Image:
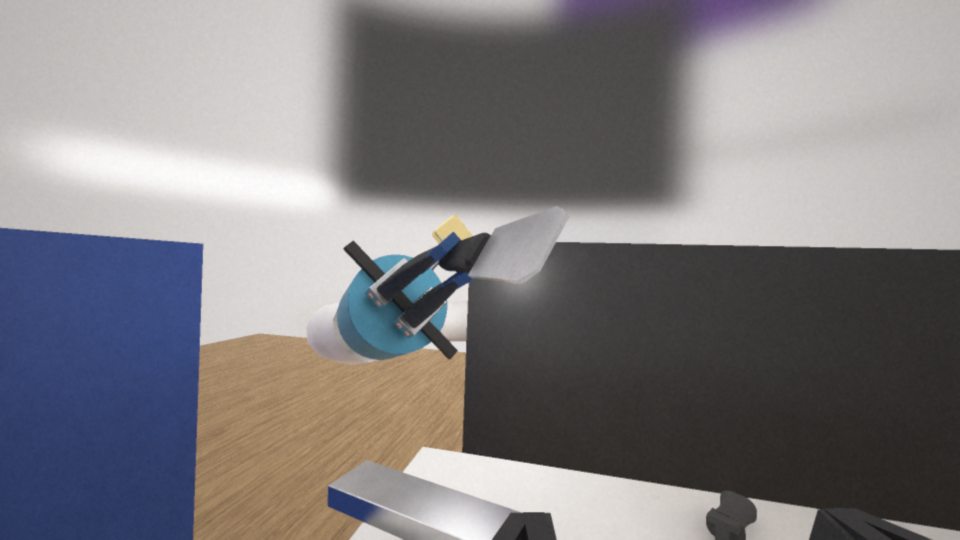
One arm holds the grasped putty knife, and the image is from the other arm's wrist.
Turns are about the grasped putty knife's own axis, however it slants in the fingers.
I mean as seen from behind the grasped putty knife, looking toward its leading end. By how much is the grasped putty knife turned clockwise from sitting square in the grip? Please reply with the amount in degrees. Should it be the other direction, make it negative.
17

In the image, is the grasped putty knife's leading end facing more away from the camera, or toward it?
Toward

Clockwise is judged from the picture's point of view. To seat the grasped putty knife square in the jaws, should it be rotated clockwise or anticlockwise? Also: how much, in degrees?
Clockwise, 17 degrees
